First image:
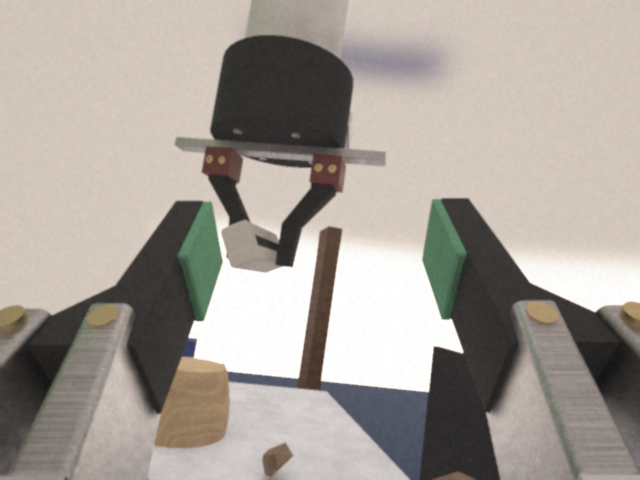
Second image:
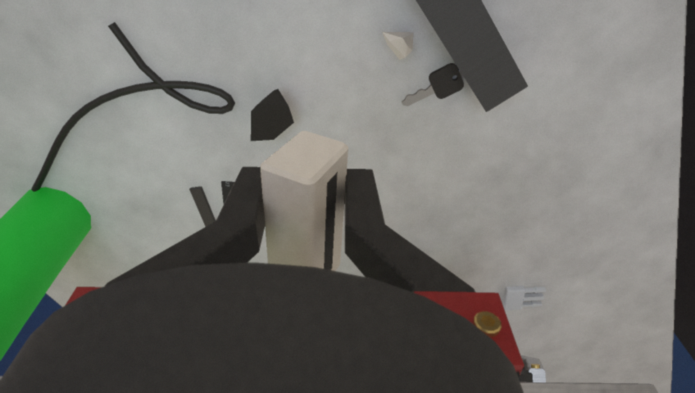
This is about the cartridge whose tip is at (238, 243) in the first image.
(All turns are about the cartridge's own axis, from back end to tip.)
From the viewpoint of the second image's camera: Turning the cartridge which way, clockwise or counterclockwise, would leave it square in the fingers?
counterclockwise
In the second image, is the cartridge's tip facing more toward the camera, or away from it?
away
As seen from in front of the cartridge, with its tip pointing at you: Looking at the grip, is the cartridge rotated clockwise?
no
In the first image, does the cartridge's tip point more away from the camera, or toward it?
toward
